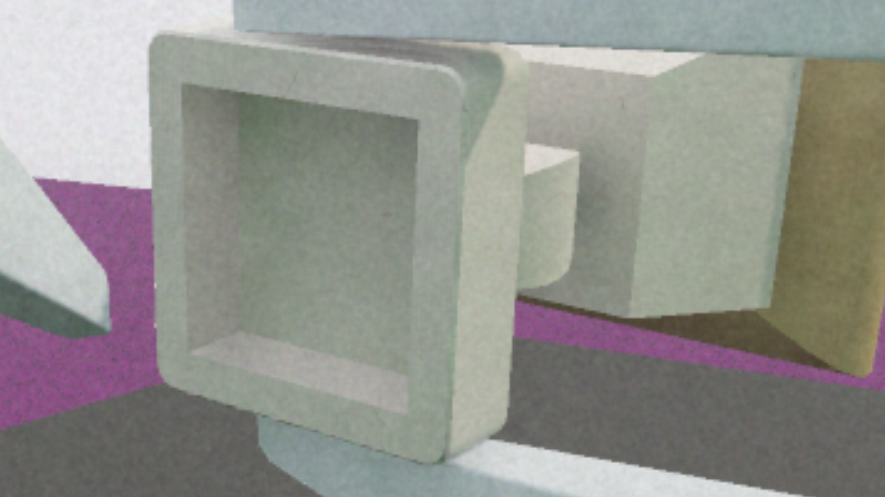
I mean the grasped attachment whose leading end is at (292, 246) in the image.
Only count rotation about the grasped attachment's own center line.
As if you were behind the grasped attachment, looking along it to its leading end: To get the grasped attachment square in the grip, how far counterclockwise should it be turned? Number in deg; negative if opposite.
-4.0
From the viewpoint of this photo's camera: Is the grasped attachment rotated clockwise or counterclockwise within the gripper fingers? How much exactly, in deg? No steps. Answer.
Clockwise, 4.0 degrees
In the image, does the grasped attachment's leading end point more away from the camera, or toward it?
Toward
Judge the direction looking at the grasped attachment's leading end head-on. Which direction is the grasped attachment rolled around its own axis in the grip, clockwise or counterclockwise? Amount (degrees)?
Clockwise, 4.0 degrees
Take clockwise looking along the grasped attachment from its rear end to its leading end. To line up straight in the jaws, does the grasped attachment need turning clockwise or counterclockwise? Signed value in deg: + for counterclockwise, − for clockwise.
-4.0
